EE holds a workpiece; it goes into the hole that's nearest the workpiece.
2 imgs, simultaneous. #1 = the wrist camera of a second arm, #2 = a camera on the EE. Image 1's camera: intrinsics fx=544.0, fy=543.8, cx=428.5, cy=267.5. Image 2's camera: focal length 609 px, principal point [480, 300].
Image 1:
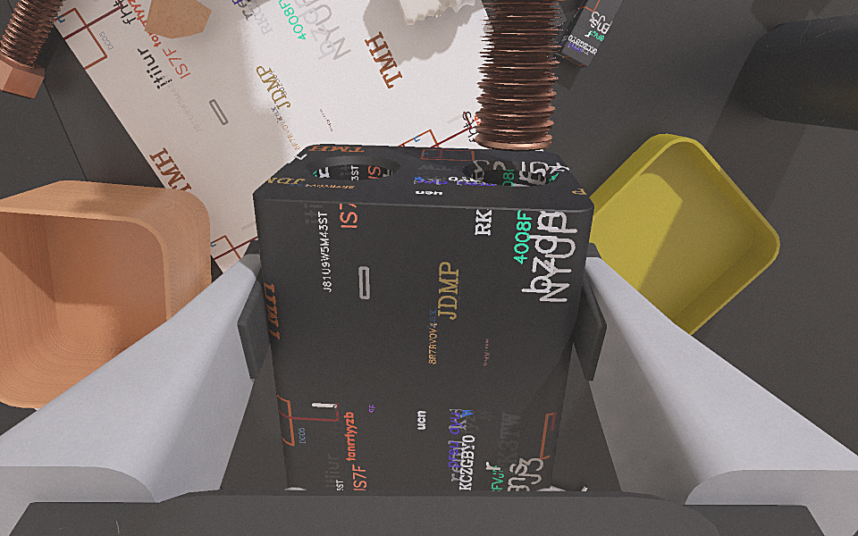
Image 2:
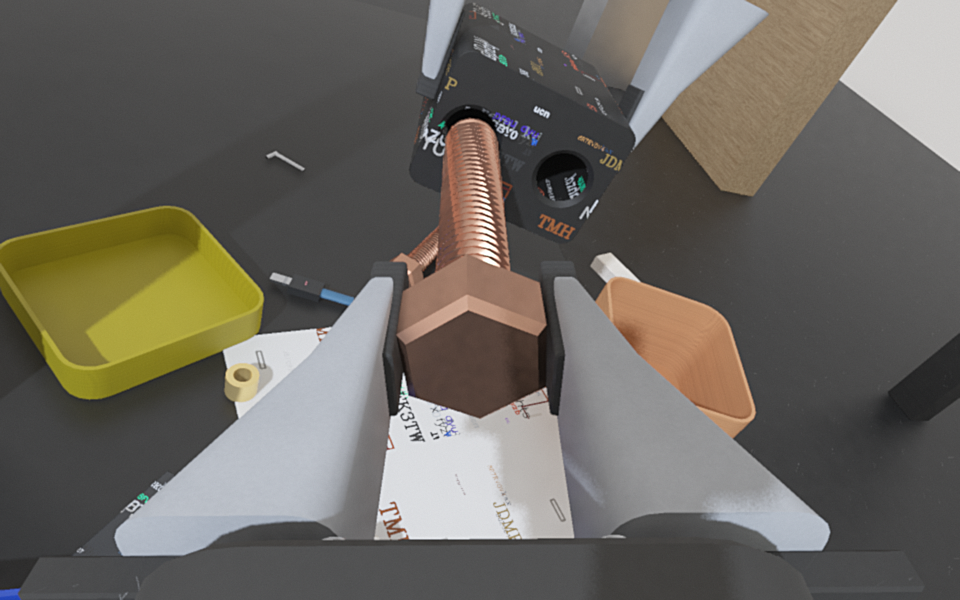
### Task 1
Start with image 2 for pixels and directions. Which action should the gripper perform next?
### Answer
It's lined up and straight, so push it straight in.
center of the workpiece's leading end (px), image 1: [512, 143]
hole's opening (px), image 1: [510, 172]
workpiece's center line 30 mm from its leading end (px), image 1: [522, 13]
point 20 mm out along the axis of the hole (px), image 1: [517, 92]
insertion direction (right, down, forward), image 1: [-0.02, 0.91, 0.42]
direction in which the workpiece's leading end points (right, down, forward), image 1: [-0.02, 0.91, 0.42]
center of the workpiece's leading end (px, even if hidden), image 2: [471, 143]
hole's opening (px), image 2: [470, 136]
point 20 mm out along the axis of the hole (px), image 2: [470, 157]
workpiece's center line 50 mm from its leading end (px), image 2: [472, 206]
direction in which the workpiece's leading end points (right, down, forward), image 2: [-0.02, -0.60, 0.80]
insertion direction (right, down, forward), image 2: [-0.01, -0.59, 0.81]
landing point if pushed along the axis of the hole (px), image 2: [471, 136]
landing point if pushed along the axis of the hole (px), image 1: [509, 173]
